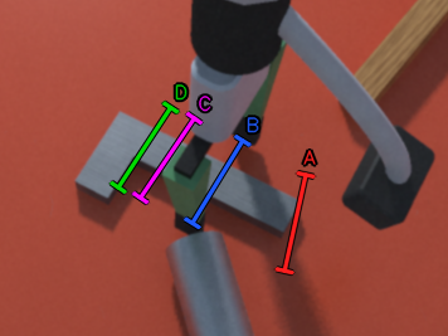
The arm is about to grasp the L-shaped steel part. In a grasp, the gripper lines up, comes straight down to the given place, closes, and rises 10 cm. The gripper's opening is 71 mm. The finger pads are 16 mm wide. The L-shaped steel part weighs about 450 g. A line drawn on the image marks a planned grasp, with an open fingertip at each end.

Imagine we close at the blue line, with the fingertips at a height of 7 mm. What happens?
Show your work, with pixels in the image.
Open fingertips: (192, 223) and (242, 140)
Way in: clear.
The fingers overlap it by 6 mm from their tips.
Width at the pads: 25 mm
Once gripped, the pads press on it head-on.
Weight: about 450 g
Center of mass: (180, 173), 26 mm horizontally from the middle of where it's gripped
The pads can hold that.
Answer: It's held firmly, and lifts cleanly.
